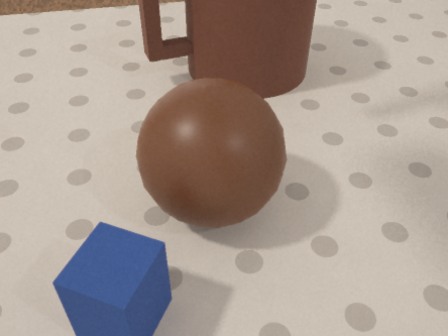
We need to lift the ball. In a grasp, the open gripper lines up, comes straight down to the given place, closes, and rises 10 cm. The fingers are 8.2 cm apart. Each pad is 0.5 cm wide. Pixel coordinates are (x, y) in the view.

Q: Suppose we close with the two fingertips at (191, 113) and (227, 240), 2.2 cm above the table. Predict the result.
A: It's held firmly, and lifts cleanly.
